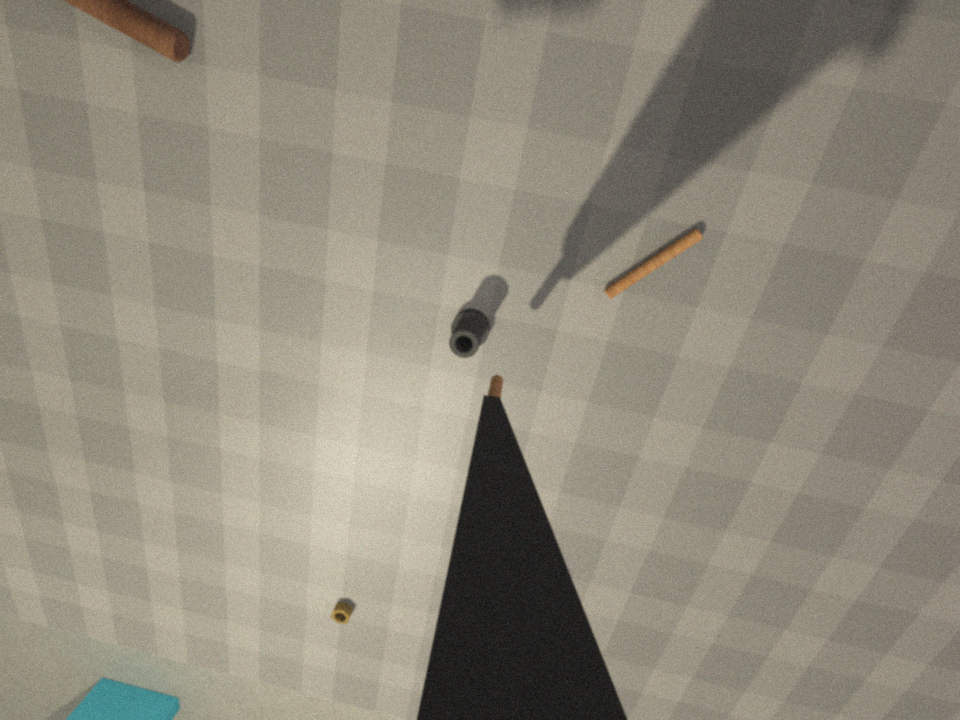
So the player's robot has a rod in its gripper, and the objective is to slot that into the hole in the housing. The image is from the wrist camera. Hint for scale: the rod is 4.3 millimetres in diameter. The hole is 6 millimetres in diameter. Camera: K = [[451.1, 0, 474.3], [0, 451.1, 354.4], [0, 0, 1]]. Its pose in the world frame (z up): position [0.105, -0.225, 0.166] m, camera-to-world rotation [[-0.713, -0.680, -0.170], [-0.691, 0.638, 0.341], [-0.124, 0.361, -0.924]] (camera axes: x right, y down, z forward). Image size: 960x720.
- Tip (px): [497, 380]
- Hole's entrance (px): [463, 344]
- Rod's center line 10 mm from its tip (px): [494, 394]
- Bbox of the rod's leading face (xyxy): [490, 374, 503, 385]
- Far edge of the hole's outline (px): [461, 351]
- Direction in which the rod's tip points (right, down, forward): [0.13, -0.41, 0.90]
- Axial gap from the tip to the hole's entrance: 6.1 mm
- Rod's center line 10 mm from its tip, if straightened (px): [494, 393]
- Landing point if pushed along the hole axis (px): [498, 373]

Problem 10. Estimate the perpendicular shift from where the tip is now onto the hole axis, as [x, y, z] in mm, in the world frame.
[16.0, 1.1, 0.0]

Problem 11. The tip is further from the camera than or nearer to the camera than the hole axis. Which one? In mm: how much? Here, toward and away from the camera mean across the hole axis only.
6.7 mm further

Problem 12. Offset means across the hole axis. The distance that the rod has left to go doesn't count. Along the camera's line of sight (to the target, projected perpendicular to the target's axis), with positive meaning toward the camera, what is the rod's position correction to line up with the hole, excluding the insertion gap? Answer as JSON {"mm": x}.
{"mm": 6.7}

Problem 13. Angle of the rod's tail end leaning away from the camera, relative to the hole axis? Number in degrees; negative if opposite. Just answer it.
3

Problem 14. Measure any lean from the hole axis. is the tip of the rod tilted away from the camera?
no

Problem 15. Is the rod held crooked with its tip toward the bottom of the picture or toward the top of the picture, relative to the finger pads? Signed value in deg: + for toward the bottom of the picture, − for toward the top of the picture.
-3

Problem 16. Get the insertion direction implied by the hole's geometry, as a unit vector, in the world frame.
[0.00, 0.00, -1.00]

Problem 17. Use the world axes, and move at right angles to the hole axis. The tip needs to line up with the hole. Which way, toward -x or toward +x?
+x
